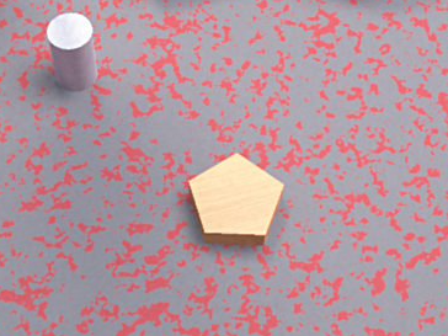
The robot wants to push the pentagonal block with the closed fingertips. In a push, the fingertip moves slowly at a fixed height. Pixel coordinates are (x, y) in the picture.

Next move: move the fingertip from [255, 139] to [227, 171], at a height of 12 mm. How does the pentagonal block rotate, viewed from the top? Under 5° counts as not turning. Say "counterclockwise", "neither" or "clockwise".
counterclockwise
